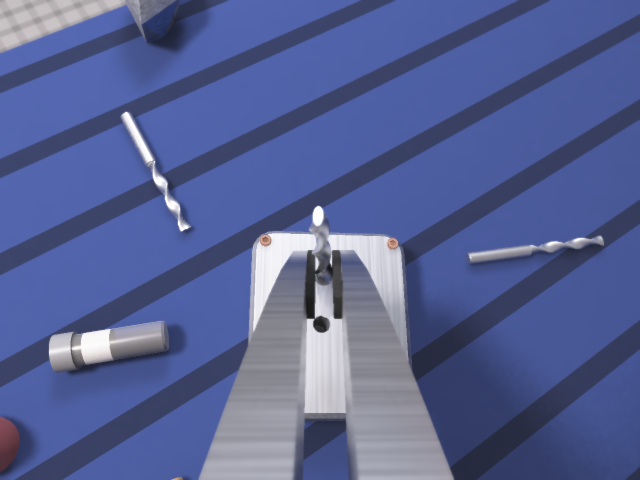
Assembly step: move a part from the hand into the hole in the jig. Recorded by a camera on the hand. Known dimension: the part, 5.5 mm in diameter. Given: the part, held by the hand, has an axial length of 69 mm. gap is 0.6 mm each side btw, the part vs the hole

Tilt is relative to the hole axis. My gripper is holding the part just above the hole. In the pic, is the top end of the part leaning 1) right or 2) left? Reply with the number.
2
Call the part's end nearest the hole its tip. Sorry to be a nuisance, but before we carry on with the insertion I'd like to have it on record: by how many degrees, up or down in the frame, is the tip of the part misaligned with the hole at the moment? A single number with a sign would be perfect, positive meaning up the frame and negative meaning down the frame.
-6°
